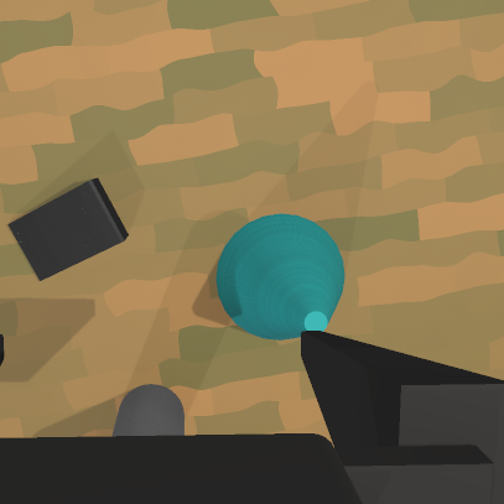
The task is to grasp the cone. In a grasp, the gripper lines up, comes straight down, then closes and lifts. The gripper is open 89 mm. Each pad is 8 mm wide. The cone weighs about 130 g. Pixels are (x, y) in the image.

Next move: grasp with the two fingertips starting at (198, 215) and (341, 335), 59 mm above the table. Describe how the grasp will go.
It's held firmly, and lifts cleanly.
